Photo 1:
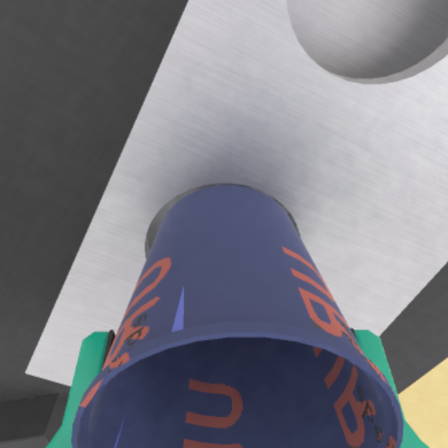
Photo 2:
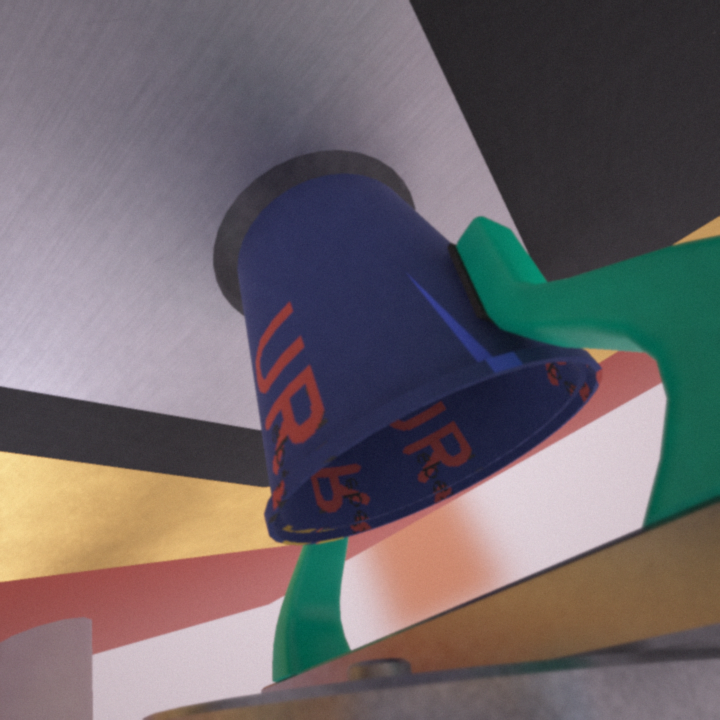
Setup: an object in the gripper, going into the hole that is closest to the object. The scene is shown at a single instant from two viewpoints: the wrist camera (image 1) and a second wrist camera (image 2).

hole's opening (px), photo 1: (223, 251)
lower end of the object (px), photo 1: (226, 245)
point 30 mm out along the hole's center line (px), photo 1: (226, 328)
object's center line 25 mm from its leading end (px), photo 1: (229, 306)
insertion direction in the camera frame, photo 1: [-0.02, -0.39, 0.92]
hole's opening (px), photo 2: (322, 257)
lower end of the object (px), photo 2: (329, 262)
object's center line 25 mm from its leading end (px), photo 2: (367, 333)
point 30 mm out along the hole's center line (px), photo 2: (368, 346)
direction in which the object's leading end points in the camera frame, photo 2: [-0.37, -0.77, 0.52]
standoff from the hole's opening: 0.2 mm
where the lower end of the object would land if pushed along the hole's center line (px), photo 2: (329, 261)
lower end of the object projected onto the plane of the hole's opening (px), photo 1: (226, 245)
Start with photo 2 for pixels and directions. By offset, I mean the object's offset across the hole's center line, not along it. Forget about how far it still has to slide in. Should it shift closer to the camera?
Yes
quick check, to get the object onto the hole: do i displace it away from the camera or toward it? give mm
toward the camera, 2.5 mm
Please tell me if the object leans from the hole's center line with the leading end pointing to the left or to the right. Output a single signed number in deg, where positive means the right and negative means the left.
0.0
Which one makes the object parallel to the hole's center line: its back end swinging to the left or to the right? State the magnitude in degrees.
0.0°
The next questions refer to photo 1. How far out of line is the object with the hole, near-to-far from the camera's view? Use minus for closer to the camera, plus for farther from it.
-2.4 mm
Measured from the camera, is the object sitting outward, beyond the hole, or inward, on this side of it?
Inward
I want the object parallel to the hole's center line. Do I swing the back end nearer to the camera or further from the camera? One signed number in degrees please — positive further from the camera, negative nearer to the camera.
0.0
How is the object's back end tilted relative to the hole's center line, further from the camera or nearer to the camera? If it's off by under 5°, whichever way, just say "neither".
neither
